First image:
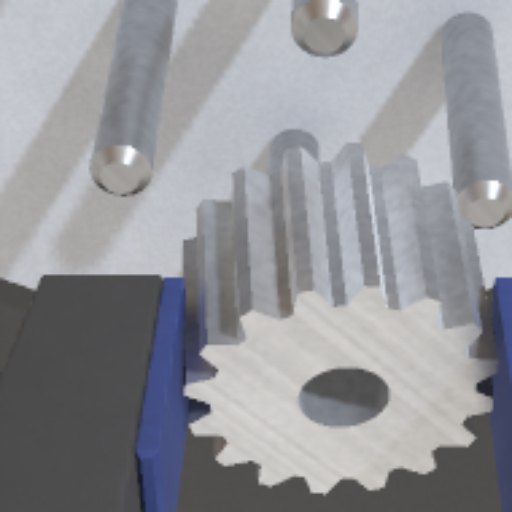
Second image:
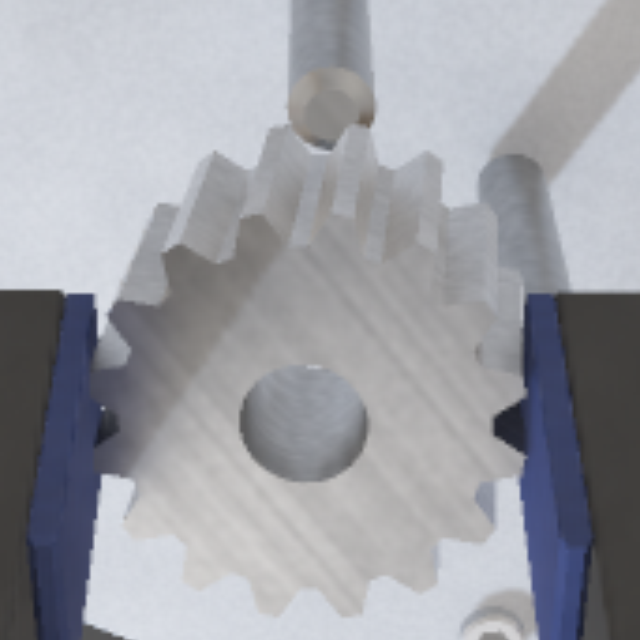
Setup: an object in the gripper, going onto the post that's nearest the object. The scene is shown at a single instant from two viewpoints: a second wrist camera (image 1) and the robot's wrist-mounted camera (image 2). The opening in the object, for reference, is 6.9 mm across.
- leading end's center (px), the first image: x=329, y=255
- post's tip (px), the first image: x=324, y=35
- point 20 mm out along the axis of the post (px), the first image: x=322, y=156
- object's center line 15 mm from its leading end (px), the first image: x=343, y=395
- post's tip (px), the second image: x=331, y=115
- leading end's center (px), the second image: x=324, y=315
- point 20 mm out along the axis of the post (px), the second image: x=333, y=233
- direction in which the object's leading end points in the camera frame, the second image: [0.07, -0.43, 0.90]
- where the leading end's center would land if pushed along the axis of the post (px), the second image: x=322, y=106
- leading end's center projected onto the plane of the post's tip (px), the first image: x=331, y=41

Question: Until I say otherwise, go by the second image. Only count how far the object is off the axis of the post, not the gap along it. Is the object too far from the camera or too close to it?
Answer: Too close to the camera, by 0.7 mm.

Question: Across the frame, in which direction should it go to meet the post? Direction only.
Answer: right

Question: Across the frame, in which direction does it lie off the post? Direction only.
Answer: left

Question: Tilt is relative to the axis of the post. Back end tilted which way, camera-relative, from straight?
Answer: Toward the camera.

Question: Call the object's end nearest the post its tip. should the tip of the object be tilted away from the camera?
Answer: no

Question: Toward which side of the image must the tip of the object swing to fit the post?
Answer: Left

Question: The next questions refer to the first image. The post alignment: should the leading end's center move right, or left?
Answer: left

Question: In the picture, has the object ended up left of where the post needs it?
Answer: No
